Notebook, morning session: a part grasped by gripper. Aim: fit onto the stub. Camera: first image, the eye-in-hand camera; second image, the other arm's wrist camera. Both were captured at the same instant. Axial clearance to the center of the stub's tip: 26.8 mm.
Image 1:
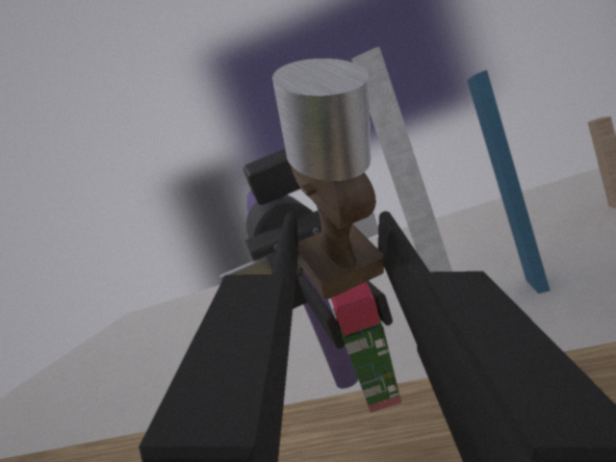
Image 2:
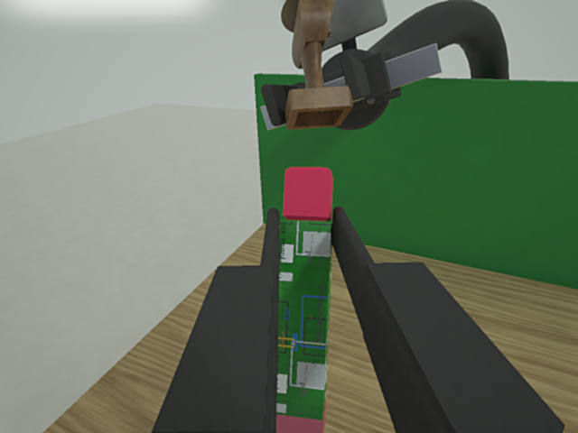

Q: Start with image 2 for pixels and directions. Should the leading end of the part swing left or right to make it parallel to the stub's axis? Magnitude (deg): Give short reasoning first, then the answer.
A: Leading end at (317, 118)
50 mm back along its center line: (307, 18)
If it were straight, that would be at (322, 18)
The difference has a component of 14.6 px left
At about 2.07 px/mm, that's 14.6 / 2.07 = 7.1 mm
Its tail end leans asin(7.1 / 50) = 8° that way, so its leading end points right
So: 8° left

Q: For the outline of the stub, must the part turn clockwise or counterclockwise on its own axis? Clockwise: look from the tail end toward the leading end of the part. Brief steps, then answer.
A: Across its leading end, its midline runs from (288, 120) to (346, 117)
Matched to the stub, that would run from (288, 123) to (347, 114)
So it's rolled about 14° counterclockwise
So: Clockwise

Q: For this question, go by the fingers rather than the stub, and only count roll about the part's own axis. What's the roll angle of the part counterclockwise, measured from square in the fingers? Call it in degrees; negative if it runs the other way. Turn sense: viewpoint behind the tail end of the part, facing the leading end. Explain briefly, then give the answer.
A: Across its leading end, its midline runs from (288, 120) to (346, 117)
Square in the fingers, that would run from (290, 124) to (346, 112)
So it's rolled about 26° counterclockwise
So: 26

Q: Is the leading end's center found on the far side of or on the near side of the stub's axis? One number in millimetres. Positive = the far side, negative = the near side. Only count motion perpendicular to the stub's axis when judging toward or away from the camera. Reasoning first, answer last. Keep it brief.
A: Image 2: leading end at (317, 118), stub at (310, 170)
Image 1: leading end at (339, 266), stub at (348, 289)
Let g be the gap along the axis, d the offset away from image 2's camera, and s the offset to the right in image 2
s ≈ 2.2 mm
In image 2 it looks 24.7 mm out along the axis: 0.98 g - 0.19 d = 24.7
In image 1 it looks 10.5 mm out along the axis: 0.63 g - 0.76 d - 0.13 s = 10.5
Solving: g = 26.8 mm, d = 8.0 mm
So: 8.0

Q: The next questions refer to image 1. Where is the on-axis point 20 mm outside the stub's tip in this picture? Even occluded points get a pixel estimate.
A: (340, 262)

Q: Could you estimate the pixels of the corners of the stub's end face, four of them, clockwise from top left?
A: (329, 283), (358, 272), (369, 296), (337, 306)

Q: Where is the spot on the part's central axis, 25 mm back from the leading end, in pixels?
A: (334, 219)

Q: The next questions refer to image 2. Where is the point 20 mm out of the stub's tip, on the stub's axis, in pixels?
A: (312, 127)

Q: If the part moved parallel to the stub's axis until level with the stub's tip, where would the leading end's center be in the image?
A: (315, 174)

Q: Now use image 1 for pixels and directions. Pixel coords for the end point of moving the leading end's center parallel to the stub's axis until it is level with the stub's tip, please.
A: (351, 303)

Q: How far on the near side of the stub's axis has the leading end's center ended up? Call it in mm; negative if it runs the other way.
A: 8.5

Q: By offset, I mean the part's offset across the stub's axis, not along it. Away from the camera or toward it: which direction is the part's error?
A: Toward the camera.
